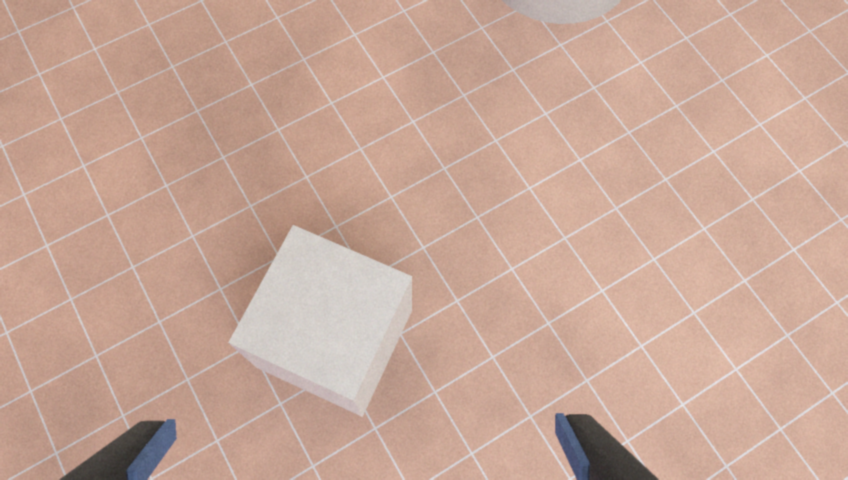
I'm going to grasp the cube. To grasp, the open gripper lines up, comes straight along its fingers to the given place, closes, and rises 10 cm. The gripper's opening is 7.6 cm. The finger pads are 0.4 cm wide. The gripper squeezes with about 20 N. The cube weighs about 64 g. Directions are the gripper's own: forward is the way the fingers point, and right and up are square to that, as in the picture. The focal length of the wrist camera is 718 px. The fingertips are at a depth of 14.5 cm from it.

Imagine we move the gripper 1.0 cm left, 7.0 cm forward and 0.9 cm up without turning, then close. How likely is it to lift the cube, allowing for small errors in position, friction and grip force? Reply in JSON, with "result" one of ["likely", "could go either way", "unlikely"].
{"result": "unlikely"}

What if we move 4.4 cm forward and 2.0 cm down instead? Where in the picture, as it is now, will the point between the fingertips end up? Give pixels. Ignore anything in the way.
[377, 425]

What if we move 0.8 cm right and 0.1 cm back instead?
[408, 427]

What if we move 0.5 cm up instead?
[366, 400]

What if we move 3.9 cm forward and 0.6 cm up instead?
[375, 338]

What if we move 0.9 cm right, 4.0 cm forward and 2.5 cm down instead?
[412, 447]

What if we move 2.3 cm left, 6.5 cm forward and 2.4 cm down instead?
[301, 408]
